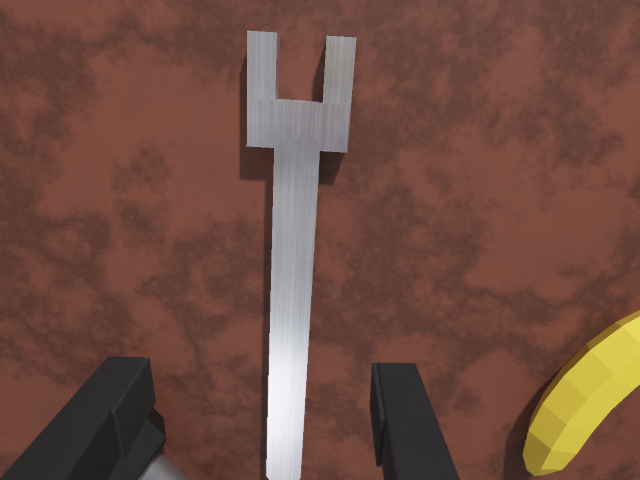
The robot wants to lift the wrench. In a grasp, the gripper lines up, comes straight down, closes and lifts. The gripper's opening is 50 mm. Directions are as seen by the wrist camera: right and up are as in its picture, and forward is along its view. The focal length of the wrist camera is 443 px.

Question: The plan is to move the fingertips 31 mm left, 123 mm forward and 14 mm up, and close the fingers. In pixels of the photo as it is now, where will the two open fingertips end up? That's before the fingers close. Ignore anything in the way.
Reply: (183, 276) and (282, 278)

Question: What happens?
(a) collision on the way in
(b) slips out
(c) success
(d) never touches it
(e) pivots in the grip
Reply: a

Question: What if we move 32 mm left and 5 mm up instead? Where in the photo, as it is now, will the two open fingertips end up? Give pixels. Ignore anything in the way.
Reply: (13, 358) and (229, 363)

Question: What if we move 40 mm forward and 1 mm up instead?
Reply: (200, 337) and (356, 340)

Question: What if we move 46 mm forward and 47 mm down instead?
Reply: (205, 475) and (354, 479)

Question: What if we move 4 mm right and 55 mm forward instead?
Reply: (222, 331) and (363, 333)

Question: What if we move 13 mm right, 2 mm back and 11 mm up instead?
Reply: (207, 332) and (428, 337)

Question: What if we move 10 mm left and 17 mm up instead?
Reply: (108, 305) and (325, 309)
